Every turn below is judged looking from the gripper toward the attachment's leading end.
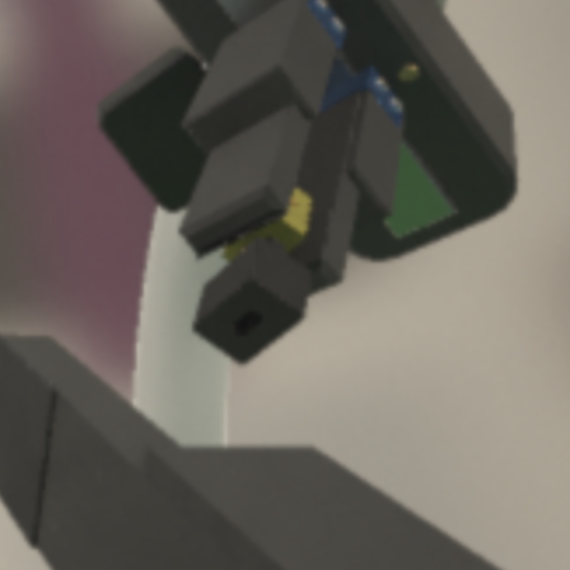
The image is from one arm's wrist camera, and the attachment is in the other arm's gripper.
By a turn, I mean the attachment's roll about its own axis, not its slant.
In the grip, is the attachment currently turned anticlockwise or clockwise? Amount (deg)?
16° clockwise
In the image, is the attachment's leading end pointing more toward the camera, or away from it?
toward
